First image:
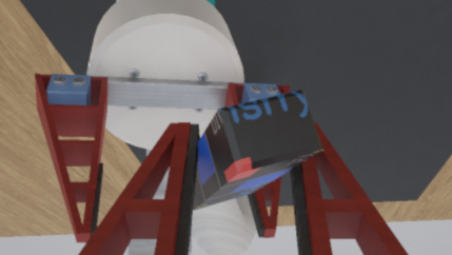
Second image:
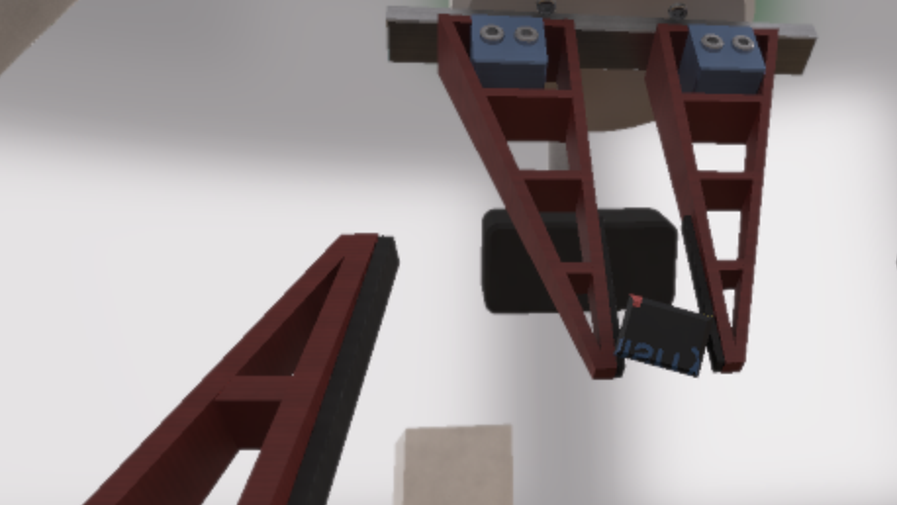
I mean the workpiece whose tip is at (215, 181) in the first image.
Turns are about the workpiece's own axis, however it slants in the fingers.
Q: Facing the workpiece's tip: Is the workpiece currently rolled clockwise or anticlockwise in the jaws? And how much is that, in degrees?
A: clockwise, 18 degrees
